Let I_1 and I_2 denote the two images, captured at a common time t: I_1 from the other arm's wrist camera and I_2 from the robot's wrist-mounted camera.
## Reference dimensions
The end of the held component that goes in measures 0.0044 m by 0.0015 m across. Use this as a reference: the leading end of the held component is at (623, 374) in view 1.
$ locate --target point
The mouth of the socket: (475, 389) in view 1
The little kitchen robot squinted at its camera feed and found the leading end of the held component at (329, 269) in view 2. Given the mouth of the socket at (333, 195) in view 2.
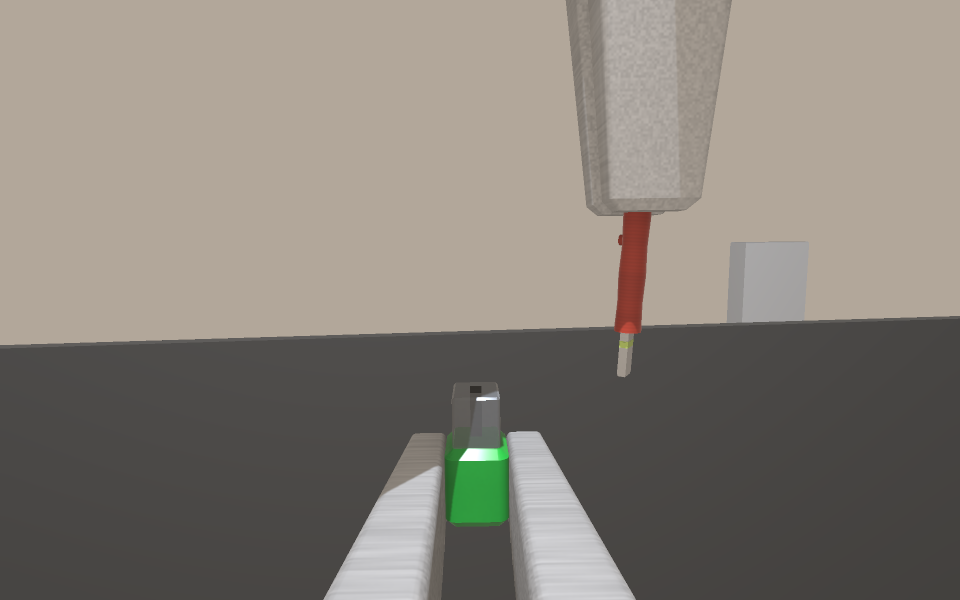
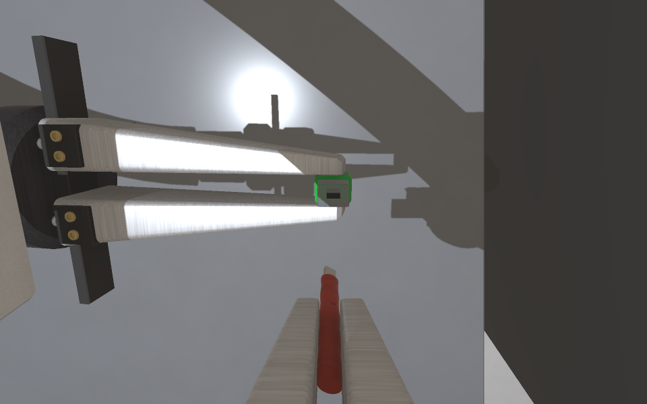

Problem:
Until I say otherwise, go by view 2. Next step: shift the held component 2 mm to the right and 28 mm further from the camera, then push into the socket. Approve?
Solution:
Not yet. That move goes the wrong way. Tilt the held component's rear end 4 degrees nearer to the camera, pivoting on its tip. Twist it 29 degrees anticlockwise, as seen from its rear end. Move the held component 2 mm to the right and 28 mm nearer to the camera. Then guide it straight in.
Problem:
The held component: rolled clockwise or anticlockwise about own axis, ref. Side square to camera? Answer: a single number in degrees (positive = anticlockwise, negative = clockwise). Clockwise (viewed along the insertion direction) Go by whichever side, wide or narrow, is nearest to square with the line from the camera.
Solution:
-29
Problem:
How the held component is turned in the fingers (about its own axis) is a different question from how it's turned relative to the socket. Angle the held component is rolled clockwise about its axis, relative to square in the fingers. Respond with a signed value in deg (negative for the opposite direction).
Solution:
29
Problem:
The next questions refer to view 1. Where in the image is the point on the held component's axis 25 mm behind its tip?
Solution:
(635, 239)
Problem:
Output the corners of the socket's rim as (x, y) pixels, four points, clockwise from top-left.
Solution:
(470, 386), (481, 385), (481, 393), (470, 393)
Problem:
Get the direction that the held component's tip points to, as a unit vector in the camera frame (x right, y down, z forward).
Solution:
[-0.06, 0.99, 0.10]
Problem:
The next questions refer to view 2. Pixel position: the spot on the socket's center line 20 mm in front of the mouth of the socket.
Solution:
(333, 210)
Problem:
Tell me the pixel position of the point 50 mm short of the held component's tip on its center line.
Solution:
(329, 369)
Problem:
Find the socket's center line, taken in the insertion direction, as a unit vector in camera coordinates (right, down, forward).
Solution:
[0.02, -0.24, 0.97]
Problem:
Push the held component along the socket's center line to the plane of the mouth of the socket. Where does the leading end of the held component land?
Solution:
(329, 266)
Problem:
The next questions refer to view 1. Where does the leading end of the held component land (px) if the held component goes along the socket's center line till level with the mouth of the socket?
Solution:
(623, 389)
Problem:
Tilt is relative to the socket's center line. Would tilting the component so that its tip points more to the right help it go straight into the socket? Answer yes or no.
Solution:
yes
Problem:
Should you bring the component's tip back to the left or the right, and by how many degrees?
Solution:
The right, 4°
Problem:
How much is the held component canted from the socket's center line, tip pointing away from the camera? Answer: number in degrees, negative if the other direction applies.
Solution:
-1
